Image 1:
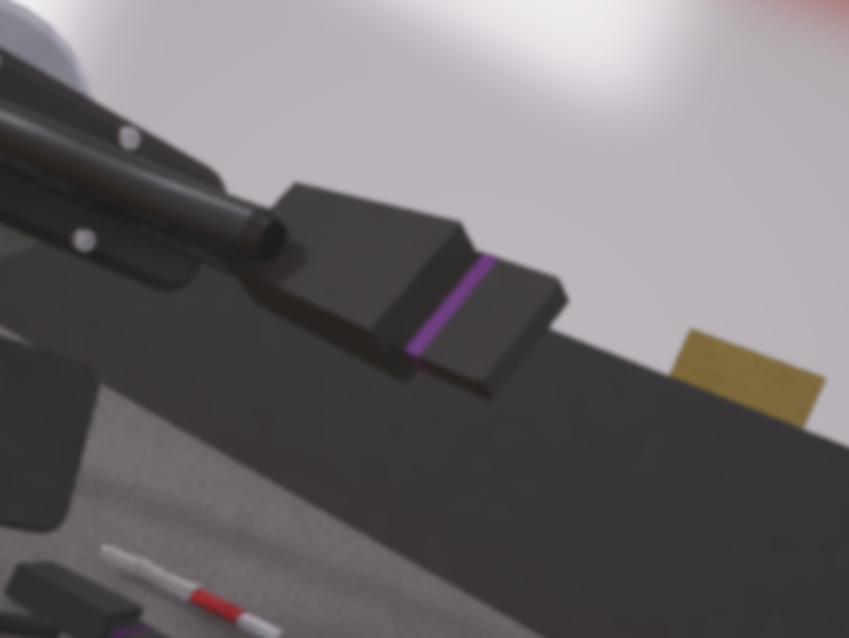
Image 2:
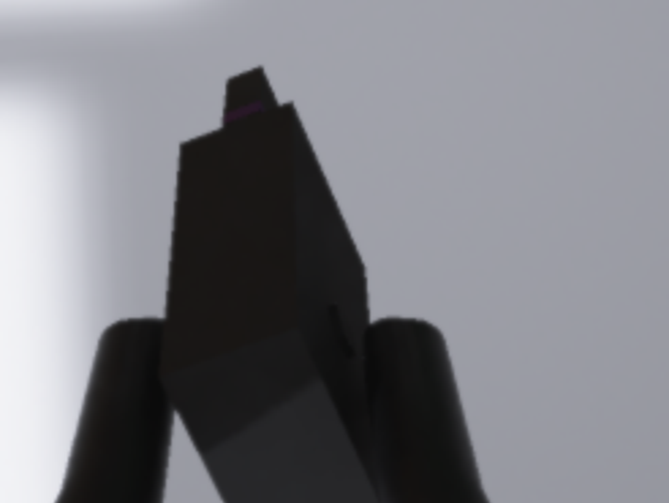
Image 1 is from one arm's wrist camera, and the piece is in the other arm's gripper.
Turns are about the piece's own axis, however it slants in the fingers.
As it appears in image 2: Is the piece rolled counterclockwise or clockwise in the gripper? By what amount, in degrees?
22° counterclockwise
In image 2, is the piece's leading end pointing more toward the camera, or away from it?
Away
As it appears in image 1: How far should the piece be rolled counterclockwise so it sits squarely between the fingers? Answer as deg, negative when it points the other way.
22
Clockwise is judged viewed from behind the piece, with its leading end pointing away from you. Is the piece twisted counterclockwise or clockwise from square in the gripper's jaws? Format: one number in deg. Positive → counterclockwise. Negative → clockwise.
22
